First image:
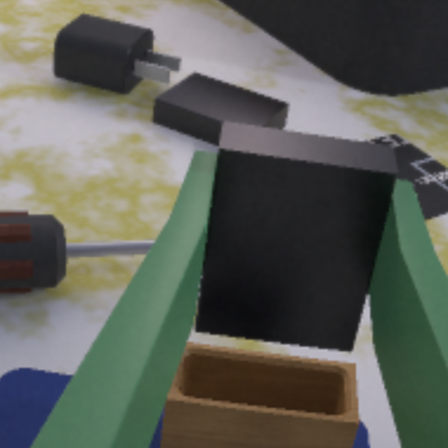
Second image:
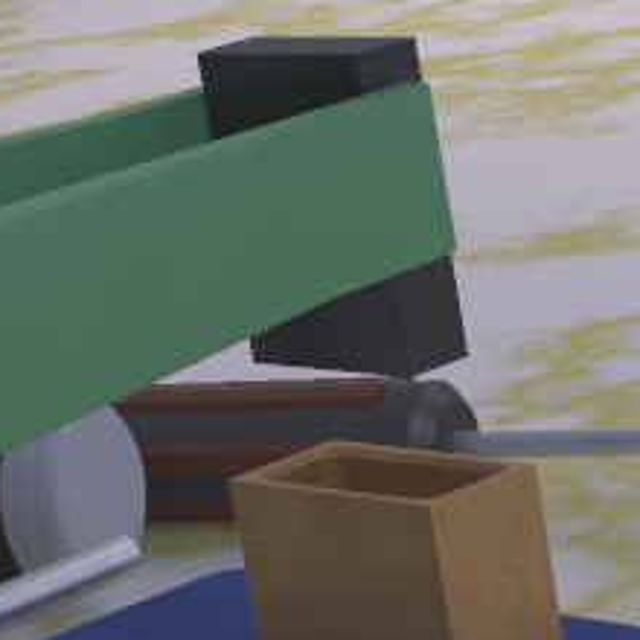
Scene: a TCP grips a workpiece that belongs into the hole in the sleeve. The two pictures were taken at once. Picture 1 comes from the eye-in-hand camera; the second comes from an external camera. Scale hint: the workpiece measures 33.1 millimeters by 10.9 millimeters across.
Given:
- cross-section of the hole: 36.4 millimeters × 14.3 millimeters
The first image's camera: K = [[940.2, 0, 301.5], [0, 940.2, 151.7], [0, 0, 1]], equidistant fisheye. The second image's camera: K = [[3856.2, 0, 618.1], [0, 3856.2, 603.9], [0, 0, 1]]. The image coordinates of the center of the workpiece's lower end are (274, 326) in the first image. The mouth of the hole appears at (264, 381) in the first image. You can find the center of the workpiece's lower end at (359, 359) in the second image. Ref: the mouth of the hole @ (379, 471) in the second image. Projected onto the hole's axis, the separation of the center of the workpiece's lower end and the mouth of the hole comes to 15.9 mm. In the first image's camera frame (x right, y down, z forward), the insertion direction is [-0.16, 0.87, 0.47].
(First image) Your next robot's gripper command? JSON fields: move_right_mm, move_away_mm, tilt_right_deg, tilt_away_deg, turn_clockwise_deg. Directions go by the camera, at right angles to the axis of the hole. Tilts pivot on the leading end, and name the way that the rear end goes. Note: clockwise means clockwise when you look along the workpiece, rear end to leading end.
{"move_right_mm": 0.1, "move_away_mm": -0.1, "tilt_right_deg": 0, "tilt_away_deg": 0, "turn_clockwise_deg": 0}
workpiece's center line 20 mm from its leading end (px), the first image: (289, 248)
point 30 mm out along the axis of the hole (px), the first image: (285, 273)
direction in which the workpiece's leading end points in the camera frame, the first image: [-0.16, 0.87, 0.47]
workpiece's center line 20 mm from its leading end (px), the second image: (333, 215)
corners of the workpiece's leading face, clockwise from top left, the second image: (251, 363), (310, 342), (470, 355), (411, 377)
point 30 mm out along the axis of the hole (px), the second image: (341, 258)
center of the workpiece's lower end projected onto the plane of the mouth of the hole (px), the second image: (379, 471)
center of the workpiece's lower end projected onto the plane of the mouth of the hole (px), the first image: (263, 380)
